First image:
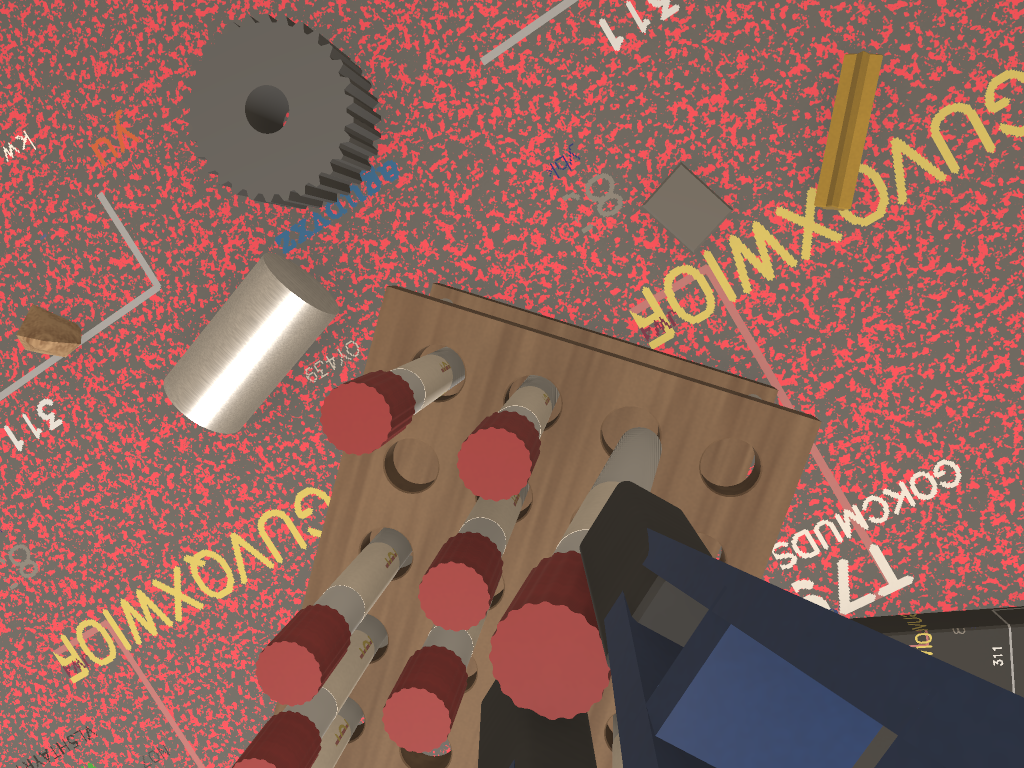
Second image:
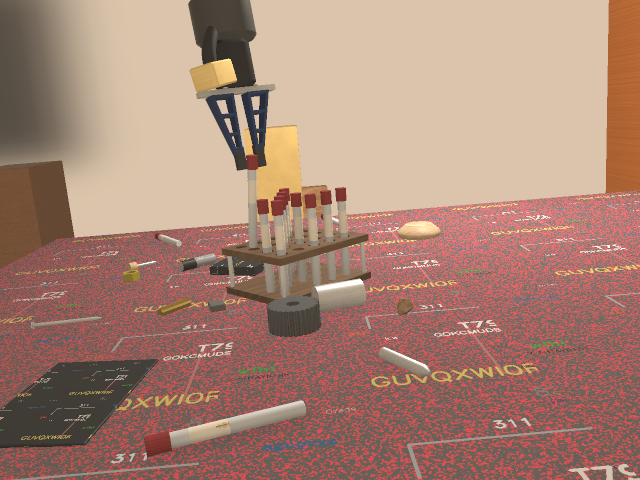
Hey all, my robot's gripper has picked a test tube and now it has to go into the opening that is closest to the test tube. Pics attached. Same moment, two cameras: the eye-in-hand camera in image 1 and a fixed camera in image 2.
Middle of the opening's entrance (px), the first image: (630, 435)
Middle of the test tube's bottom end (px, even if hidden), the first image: (640, 447)
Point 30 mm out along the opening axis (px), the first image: (633, 469)
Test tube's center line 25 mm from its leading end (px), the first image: (628, 474)
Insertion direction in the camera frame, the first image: [0.14, -0.15, 0.98]
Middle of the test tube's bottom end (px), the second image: (253, 246)
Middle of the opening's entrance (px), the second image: (253, 249)
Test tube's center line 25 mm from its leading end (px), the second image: (252, 224)
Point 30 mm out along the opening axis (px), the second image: (251, 222)
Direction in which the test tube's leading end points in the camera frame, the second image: [-0.02, 0.96, 0.28]
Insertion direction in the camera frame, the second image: [0.08, 0.98, 0.20]
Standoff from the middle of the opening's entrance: 2.0 mm
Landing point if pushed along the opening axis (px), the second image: (253, 248)
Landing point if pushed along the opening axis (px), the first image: (640, 445)
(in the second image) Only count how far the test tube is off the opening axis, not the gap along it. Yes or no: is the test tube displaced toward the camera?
No
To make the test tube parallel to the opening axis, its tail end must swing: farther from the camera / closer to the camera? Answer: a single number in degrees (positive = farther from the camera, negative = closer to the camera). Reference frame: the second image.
5
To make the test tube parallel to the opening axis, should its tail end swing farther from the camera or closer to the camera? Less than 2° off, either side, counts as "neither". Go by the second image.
Farther
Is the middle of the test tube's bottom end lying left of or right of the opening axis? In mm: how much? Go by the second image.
0.4 mm left
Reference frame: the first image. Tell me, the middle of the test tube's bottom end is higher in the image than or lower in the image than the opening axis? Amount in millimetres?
2.3 mm lower
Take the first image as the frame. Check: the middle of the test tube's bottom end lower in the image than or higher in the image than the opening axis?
Lower
